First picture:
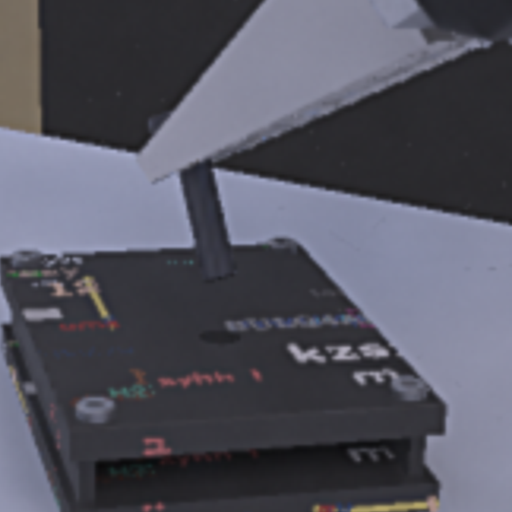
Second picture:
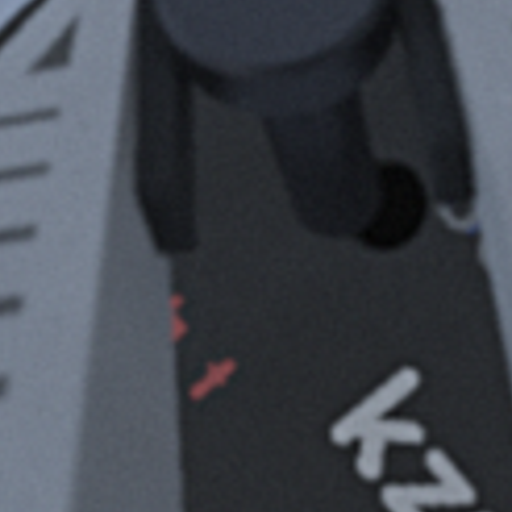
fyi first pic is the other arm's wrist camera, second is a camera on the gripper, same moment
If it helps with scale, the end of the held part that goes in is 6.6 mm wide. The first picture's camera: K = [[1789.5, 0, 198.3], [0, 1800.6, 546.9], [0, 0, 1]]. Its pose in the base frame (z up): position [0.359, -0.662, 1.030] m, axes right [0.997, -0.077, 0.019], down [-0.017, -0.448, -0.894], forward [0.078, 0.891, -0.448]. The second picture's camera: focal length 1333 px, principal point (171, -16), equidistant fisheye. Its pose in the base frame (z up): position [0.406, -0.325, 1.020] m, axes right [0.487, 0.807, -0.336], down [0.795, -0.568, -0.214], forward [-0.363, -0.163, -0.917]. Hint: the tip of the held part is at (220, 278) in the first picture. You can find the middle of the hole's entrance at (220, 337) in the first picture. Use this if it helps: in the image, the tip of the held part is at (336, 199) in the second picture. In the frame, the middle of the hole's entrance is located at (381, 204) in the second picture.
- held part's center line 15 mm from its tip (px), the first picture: (202, 198)
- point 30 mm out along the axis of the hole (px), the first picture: (224, 182)
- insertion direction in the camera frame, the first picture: [-0.02, 0.89, 0.45]
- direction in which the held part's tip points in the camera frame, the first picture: [0.23, 0.95, 0.21]
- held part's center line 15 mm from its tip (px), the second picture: (310, 107)
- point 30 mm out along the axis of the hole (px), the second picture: (288, 176)
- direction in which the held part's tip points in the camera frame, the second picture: [0.22, 0.53, 0.82]
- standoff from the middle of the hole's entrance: 12.1 mm
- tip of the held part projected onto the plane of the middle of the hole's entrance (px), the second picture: (368, 208)
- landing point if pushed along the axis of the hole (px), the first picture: (218, 339)

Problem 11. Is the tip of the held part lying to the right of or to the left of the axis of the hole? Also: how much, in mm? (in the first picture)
0.2 mm left

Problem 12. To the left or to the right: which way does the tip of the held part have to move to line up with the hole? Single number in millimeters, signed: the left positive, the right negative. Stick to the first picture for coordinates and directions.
-0.2

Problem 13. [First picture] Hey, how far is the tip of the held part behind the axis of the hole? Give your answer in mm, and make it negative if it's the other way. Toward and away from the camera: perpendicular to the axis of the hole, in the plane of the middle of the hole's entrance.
-1.0

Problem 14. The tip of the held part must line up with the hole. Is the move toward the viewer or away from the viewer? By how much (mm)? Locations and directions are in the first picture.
1.0 mm away

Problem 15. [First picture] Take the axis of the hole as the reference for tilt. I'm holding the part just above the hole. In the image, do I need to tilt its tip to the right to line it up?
No

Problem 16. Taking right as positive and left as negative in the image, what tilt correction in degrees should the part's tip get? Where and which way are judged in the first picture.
-15°

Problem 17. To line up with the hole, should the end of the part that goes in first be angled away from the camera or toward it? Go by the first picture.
away

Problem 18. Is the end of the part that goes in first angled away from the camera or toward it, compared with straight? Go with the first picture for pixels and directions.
toward
